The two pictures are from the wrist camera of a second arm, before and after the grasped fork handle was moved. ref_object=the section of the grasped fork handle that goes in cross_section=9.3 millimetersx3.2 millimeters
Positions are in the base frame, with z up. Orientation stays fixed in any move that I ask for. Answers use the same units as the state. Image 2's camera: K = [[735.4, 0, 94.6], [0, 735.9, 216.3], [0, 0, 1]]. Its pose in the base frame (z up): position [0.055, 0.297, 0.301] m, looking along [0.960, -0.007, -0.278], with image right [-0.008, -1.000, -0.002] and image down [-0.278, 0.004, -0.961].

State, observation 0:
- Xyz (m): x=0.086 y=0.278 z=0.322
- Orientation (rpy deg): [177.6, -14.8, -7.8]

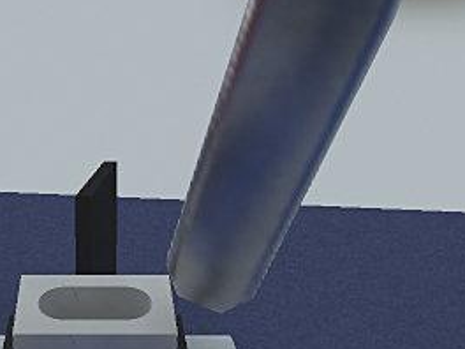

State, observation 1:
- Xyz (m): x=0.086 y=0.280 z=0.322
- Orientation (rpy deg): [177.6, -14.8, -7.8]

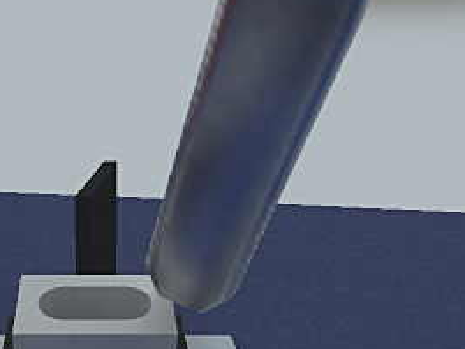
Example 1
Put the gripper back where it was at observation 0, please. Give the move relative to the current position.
x=0.000 y=-0.002 z=0.000
